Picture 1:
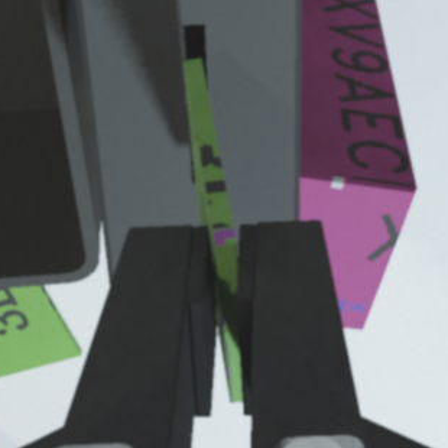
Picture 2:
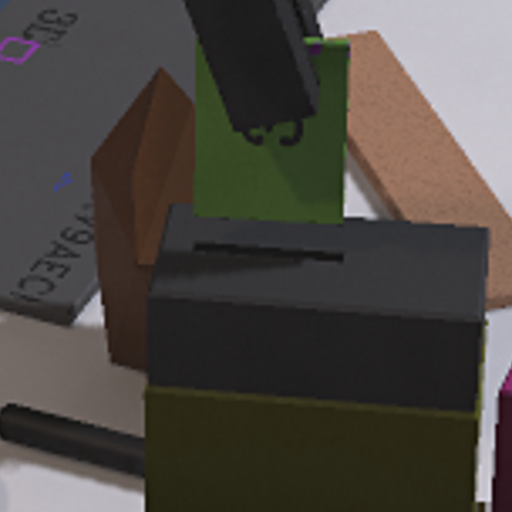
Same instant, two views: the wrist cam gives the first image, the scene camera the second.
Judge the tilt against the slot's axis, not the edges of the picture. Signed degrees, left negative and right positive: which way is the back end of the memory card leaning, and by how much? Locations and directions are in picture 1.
+5°

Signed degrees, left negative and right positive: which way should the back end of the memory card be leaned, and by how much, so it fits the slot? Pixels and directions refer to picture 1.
-5°

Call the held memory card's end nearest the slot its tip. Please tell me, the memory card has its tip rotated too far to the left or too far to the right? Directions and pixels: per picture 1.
Too far to the left.

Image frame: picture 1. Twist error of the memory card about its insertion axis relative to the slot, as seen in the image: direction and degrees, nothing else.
counterclockwise 2°

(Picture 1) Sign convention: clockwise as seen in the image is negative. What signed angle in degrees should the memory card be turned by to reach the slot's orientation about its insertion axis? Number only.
-2
